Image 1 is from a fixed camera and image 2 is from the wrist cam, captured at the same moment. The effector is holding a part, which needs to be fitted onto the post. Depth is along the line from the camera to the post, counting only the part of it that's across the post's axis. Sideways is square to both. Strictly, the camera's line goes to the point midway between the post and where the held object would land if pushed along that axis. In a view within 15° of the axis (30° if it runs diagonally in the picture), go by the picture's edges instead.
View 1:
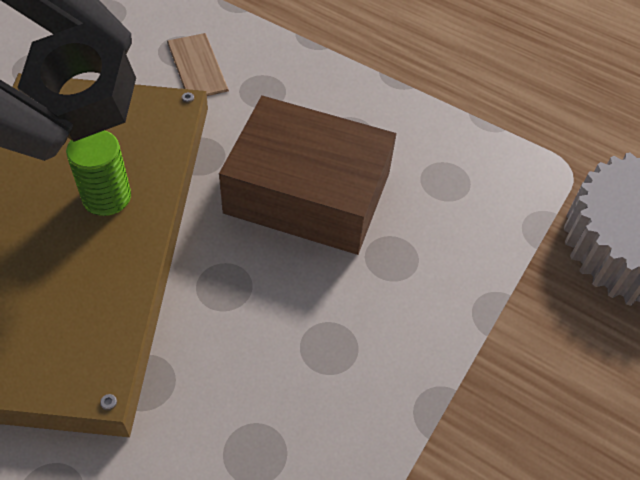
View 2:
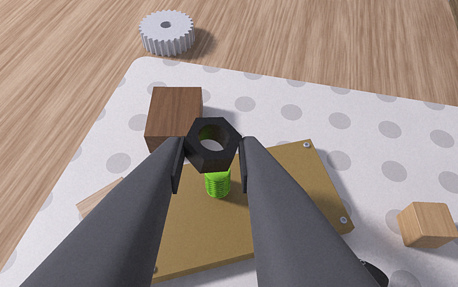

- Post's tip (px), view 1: [92, 147]
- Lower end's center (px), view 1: [86, 96]
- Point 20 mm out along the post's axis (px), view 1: [78, 99]
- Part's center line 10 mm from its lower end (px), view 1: [75, 76]
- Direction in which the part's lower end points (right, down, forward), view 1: [0.03, 0.39, 0.92]
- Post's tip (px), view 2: [217, 168]
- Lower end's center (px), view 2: [209, 151]
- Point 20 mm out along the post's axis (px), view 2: [216, 149]
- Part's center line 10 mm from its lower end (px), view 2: [212, 141]
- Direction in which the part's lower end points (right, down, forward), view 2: [-0.23, 0.56, 0.79]
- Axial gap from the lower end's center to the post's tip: 17.4 mm
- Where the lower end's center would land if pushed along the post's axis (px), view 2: [210, 168]
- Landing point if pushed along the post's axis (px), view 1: [98, 138]
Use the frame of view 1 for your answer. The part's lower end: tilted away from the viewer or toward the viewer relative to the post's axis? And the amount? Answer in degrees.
9.7° away
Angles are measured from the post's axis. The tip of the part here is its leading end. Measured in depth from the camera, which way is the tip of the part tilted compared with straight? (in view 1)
Away from the camera
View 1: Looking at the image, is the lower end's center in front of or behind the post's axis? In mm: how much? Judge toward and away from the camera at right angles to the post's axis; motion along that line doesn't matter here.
2.9 mm behind
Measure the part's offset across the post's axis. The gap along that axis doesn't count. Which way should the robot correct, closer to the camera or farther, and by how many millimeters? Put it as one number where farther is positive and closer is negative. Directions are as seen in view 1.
-2.9 mm
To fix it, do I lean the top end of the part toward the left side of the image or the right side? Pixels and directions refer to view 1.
Right side
